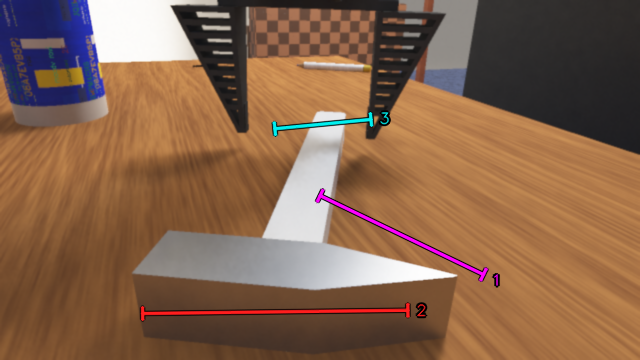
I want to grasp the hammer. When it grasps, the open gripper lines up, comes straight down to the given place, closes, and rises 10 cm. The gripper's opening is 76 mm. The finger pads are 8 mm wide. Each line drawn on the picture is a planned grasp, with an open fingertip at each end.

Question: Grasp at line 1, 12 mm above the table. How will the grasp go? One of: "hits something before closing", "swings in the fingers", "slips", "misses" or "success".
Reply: hits something before closing

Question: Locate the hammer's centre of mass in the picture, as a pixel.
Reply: (279, 268)
